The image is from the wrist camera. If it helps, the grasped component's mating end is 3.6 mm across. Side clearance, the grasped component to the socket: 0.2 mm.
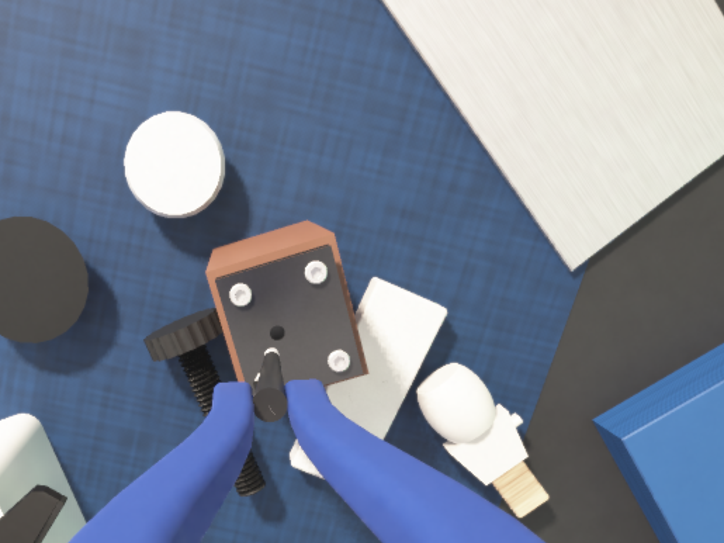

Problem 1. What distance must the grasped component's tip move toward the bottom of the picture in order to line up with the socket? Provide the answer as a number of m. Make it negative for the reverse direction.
-0.0010
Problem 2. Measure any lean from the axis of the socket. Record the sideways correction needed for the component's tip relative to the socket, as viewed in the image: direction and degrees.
Left, 3.0°
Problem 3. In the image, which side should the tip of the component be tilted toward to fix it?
Left
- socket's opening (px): (277, 333)
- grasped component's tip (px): (271, 355)
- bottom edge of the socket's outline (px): (277, 340)
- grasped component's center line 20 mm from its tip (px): (271, 374)
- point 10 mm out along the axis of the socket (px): (279, 339)
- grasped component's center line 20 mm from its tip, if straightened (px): (275, 373)
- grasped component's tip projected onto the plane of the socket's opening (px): (267, 336)
